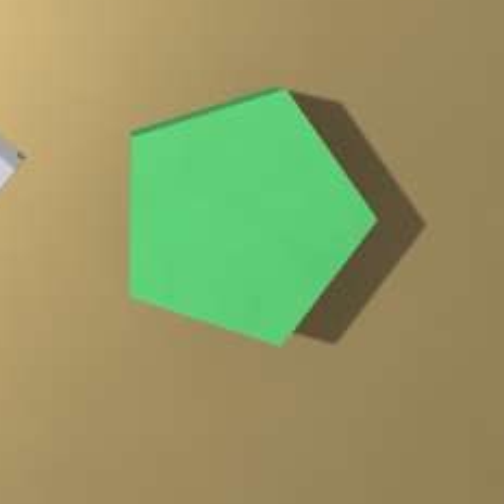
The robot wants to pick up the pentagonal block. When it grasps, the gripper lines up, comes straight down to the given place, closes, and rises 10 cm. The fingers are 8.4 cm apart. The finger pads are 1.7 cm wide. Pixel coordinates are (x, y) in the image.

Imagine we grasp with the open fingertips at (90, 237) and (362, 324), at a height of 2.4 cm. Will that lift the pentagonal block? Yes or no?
No
